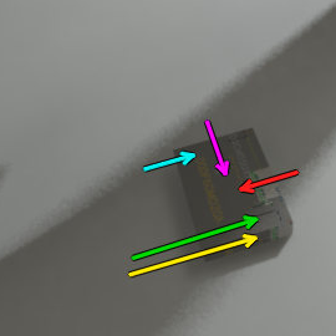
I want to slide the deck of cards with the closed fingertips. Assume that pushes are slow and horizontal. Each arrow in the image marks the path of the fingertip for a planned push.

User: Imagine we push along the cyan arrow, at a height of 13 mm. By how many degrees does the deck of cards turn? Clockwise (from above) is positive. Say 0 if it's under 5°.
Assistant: 17
